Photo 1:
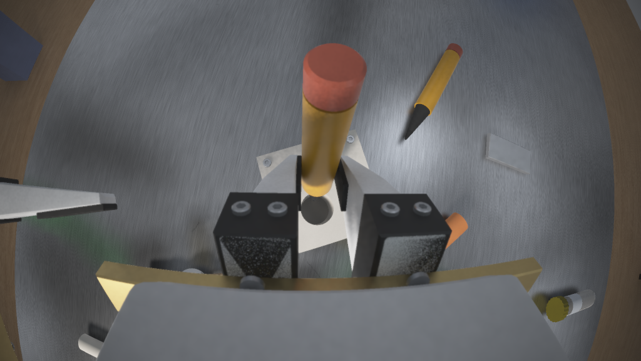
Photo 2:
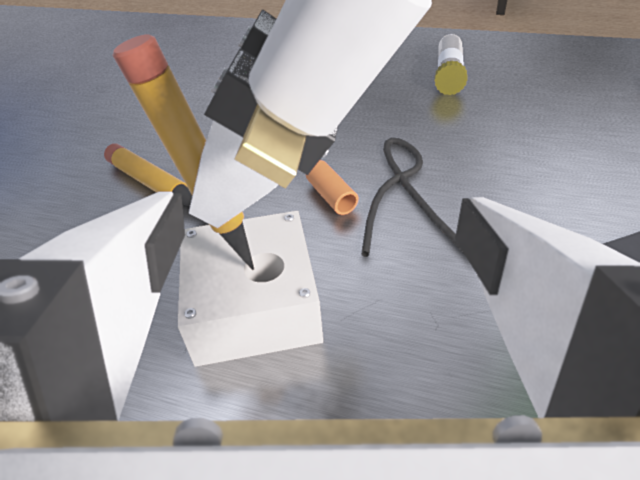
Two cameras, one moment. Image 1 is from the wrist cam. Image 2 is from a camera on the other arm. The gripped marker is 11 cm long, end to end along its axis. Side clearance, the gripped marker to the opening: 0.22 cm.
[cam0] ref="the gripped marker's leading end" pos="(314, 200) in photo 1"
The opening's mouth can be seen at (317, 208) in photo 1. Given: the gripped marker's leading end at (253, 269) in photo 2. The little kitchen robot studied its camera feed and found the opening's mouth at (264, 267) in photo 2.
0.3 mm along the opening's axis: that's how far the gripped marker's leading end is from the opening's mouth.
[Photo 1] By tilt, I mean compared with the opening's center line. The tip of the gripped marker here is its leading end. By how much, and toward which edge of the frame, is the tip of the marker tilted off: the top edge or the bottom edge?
12.5° toward the bottom edge
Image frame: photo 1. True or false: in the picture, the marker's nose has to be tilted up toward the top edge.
True
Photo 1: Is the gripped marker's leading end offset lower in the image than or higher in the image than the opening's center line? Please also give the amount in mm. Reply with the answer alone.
Higher, 4.9 mm
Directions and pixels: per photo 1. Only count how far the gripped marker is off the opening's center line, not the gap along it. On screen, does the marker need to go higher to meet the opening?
No
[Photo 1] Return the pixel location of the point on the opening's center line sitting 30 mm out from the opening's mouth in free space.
(321, 205)
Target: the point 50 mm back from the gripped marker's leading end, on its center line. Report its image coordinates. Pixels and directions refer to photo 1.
(319, 165)
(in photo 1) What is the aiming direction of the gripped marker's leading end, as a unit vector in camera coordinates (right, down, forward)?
[-0.05, 0.35, 0.93]
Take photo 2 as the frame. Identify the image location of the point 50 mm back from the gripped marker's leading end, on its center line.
(208, 186)
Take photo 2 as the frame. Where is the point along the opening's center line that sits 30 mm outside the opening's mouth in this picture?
(254, 219)
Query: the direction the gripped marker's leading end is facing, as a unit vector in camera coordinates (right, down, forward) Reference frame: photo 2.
[0.27, 0.71, 0.65]
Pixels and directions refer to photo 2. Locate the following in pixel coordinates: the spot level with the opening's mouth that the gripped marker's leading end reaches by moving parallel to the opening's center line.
(253, 269)
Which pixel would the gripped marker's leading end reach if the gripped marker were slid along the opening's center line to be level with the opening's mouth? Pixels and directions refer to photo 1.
(314, 200)
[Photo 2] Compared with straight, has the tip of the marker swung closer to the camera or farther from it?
closer
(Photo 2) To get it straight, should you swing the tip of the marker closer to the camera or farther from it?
farther
